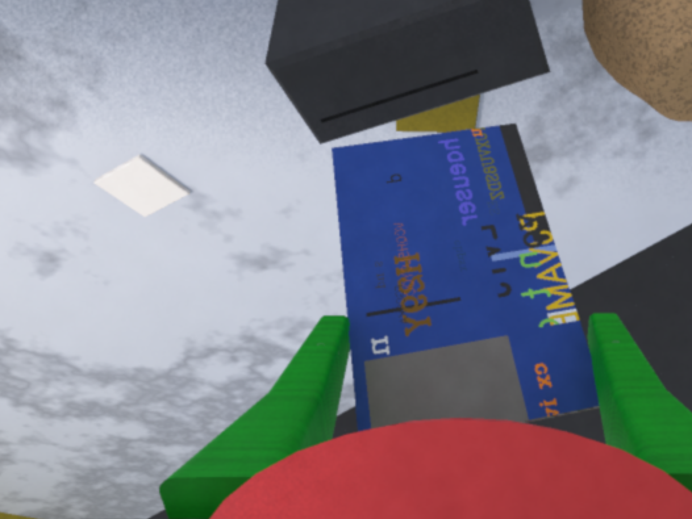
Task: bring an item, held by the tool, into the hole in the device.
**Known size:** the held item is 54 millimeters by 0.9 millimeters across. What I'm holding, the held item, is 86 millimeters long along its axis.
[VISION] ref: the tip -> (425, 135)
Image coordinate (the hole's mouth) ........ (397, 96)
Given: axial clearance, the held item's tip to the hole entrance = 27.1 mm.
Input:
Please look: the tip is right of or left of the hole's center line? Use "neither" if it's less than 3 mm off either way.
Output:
right

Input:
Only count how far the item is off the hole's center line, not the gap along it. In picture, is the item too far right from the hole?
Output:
Yes

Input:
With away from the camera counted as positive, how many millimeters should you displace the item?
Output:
6.6 mm

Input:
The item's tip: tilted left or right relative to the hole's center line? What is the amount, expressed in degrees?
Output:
left, 6°

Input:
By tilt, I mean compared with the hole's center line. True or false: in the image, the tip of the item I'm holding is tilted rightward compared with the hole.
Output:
False

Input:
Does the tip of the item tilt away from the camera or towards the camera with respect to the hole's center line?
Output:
towards

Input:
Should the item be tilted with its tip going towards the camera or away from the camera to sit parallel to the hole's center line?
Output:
away

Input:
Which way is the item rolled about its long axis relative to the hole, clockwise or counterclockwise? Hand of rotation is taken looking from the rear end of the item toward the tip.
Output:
clockwise

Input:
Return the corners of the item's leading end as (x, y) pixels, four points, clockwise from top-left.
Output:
(336, 146), (511, 123), (511, 125), (336, 148)

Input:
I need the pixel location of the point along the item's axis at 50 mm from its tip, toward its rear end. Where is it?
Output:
(456, 284)

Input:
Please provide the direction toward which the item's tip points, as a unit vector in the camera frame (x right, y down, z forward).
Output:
[-0.20, -0.78, 0.59]

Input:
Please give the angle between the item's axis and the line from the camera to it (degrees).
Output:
48°

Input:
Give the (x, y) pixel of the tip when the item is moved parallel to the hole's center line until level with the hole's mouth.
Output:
(421, 79)
